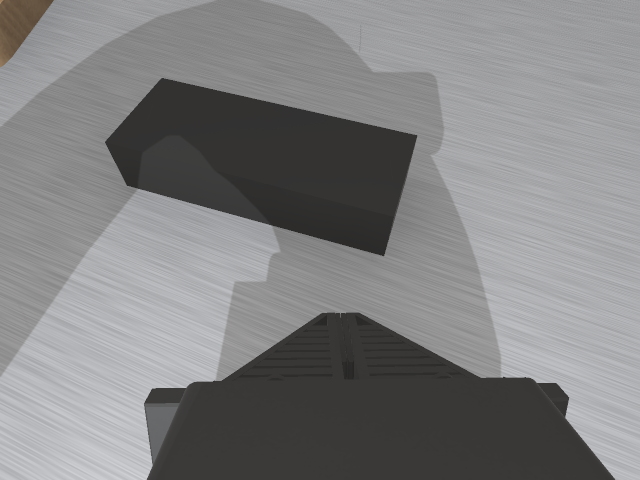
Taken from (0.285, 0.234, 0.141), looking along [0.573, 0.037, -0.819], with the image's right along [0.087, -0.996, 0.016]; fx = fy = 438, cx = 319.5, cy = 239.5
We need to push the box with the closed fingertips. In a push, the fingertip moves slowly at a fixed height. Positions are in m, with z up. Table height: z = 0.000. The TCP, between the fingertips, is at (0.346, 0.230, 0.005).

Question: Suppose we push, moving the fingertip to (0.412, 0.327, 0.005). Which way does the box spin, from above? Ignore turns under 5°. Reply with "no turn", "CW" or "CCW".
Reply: CW

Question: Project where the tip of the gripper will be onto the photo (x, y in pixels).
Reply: (124, 161)

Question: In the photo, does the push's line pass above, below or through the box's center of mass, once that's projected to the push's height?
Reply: Below it
